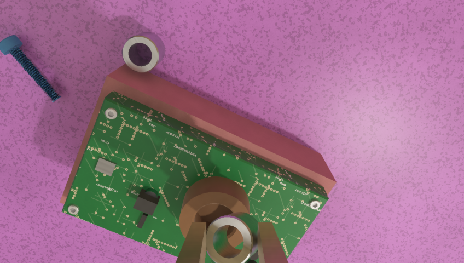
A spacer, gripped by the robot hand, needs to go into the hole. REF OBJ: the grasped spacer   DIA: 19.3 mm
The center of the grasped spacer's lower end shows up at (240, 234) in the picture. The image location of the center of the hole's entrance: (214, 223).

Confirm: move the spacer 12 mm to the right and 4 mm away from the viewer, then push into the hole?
No. That move goes the wrong way. Tilt the spacer's rear end 16° to the right and 29° away from the viewer, pivoting on its leading end. Move the spacer 12 mm to the left and 4 mm away from the viewer. Then slide it straight in.
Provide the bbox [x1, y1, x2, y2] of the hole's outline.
[193, 205, 235, 240]
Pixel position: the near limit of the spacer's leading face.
(243, 212)
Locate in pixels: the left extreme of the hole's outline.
(193, 222)
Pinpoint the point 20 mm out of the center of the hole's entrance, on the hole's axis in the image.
(212, 251)
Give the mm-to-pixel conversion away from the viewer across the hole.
1.8
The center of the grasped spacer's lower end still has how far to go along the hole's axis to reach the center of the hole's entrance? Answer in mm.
14 mm
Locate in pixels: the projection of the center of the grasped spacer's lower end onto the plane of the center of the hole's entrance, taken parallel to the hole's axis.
(239, 215)
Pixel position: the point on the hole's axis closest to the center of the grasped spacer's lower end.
(213, 242)
